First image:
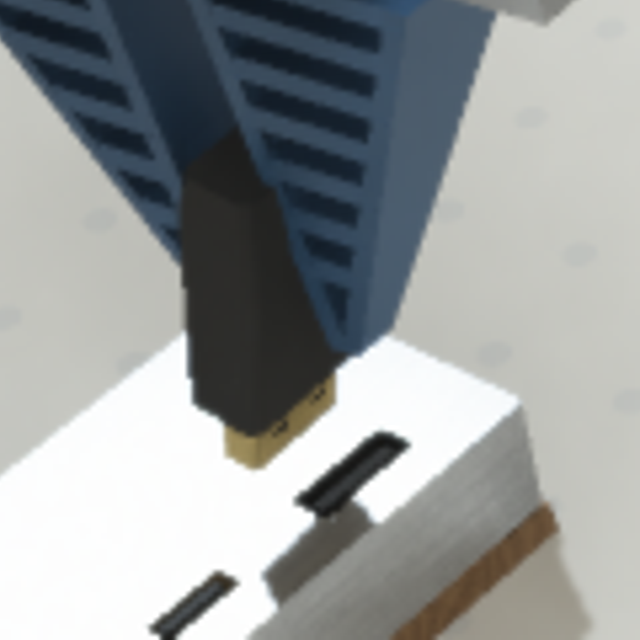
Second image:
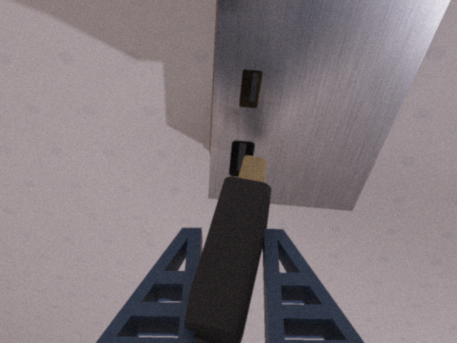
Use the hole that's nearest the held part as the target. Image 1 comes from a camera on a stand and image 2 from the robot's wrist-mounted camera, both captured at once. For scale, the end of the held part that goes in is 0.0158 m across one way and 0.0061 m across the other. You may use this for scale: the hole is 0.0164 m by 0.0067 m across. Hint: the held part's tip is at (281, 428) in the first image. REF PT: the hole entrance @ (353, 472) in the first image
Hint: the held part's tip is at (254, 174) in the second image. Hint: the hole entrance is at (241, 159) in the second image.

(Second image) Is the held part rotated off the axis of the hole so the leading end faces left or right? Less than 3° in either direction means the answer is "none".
right
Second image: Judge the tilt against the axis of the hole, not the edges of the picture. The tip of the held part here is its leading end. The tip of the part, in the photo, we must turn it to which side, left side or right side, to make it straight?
left
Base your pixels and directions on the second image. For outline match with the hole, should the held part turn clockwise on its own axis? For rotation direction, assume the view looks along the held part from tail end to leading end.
yes
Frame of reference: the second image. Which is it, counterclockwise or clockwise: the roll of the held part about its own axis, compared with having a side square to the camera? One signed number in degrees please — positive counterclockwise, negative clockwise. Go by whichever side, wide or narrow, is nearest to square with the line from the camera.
7
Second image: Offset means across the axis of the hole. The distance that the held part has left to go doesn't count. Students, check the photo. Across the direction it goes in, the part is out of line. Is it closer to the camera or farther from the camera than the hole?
Closer
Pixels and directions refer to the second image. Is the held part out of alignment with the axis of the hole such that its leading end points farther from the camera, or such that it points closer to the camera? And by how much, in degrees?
1° closer
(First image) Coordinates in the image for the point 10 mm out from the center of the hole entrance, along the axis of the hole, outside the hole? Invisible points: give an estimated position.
(339, 411)
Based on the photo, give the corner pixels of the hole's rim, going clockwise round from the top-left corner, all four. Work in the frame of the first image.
(287, 502), (379, 425), (417, 443), (325, 521)
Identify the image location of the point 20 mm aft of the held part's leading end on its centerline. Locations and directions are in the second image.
(238, 236)
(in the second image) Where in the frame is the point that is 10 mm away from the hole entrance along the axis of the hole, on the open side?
(239, 186)
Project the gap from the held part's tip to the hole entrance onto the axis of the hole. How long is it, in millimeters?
11 mm
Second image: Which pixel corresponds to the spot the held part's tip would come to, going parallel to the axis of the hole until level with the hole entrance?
(255, 146)
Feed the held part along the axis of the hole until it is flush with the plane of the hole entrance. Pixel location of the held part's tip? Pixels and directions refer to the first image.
(296, 493)
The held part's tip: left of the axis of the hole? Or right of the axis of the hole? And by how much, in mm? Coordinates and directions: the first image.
7 mm left
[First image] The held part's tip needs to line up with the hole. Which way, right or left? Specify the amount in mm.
7 mm right
